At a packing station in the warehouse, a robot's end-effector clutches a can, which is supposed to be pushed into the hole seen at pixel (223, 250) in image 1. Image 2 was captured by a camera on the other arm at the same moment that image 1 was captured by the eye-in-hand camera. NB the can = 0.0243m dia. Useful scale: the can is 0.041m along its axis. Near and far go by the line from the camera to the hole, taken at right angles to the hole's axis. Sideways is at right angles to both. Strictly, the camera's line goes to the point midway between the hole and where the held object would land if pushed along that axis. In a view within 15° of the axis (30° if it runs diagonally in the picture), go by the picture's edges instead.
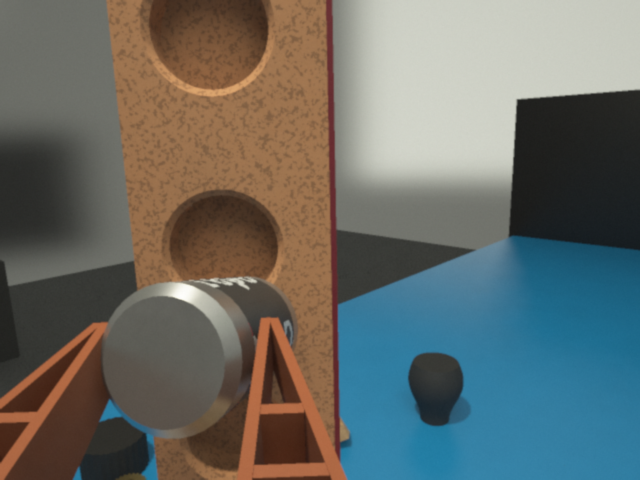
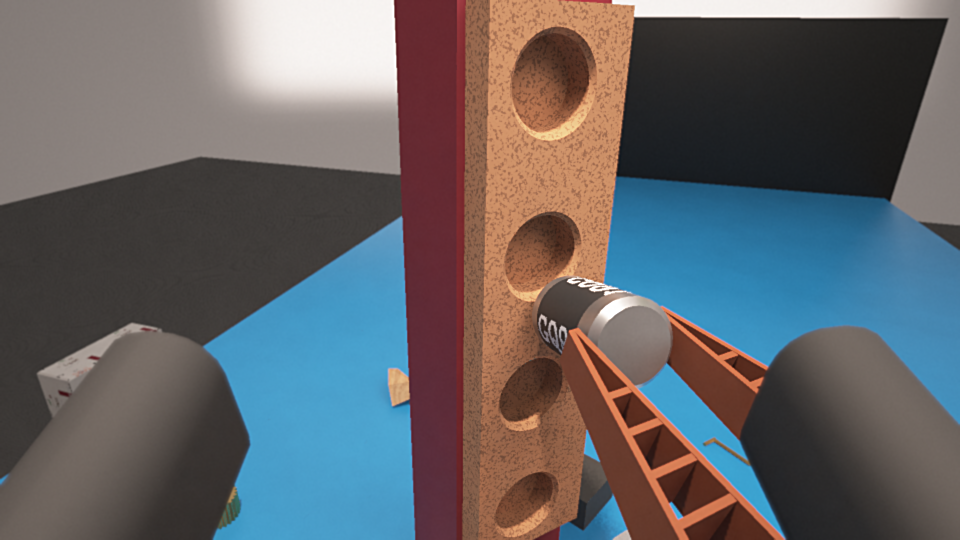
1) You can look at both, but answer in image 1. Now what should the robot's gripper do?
Swing the can's back end 18° to the right and 9° away from the viewer, pivoting on its leading end. Shift the can 12 mm to the left and 14 mm toward the viewer. Then slide it straight in.
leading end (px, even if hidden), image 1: [250, 327]
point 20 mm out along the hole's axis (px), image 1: [209, 272]
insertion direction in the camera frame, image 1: [-0.06, -0.20, 0.98]
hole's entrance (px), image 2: [543, 257]
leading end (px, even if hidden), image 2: [565, 312]
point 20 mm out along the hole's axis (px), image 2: [586, 281]
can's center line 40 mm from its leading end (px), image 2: [632, 345]
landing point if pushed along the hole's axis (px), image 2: [555, 305]
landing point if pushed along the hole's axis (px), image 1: [252, 319]
